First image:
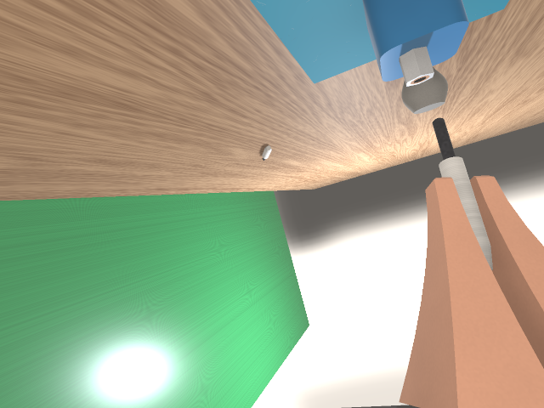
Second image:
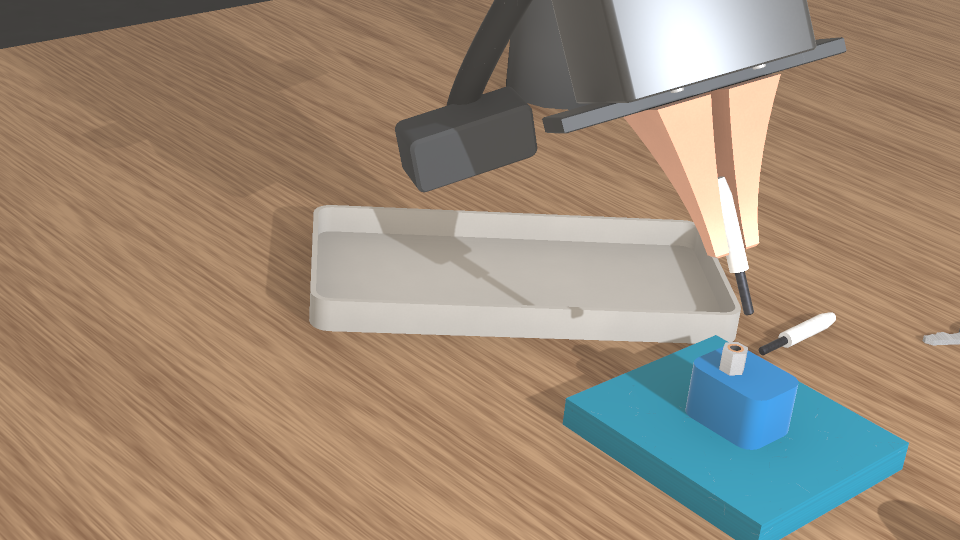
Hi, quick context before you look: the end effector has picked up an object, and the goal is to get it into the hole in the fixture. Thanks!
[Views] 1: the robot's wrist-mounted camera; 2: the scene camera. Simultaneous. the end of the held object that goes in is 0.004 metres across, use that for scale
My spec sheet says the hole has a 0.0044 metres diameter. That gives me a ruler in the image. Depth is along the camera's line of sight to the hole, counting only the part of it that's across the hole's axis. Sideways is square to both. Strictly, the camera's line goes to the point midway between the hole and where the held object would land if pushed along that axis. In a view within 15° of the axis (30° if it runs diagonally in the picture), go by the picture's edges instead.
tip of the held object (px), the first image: [437, 120]
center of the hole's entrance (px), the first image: [419, 79]
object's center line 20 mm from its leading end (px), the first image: [452, 167]
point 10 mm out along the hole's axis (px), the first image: [427, 106]
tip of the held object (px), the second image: [749, 314]
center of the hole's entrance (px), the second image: [735, 348]
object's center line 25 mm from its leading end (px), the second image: [735, 253]
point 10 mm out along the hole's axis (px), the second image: [739, 326]
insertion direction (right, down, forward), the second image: [-0.09, 0.88, 0.46]
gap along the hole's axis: 15.6 mm
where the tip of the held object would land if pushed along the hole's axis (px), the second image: [742, 348]
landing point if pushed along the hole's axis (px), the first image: [425, 79]
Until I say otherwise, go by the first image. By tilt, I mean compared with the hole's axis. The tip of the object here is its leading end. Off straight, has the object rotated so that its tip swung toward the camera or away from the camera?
Away from the camera
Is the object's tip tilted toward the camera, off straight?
No.
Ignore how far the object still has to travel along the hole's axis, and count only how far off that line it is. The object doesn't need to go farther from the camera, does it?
No, it doesn't.
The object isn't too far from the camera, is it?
Yes, it is.
